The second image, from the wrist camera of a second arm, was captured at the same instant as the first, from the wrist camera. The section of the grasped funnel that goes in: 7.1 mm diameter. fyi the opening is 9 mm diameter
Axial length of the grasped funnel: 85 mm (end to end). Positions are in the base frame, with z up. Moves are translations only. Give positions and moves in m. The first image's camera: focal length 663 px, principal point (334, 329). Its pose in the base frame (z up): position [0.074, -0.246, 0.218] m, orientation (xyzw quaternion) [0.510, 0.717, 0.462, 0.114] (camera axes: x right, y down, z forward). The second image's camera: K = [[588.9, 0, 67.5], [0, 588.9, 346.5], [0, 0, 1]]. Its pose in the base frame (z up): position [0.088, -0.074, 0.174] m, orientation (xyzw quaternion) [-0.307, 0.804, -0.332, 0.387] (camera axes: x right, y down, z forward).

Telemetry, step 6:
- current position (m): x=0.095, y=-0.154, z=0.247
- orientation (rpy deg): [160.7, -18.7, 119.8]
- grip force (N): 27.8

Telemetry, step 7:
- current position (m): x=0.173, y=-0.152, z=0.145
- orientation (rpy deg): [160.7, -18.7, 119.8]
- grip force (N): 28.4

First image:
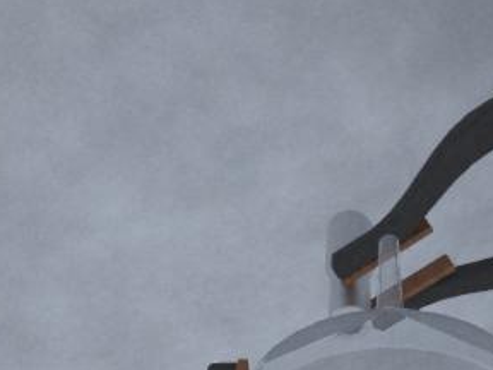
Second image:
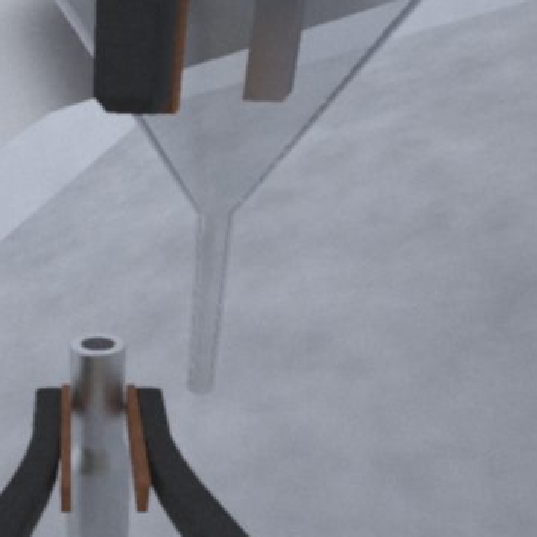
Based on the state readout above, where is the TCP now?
x=0.173, y=-0.152, z=0.145
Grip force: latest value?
28.4 N
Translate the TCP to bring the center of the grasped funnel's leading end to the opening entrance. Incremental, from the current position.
x=0.033, y=0.003, z=0.005
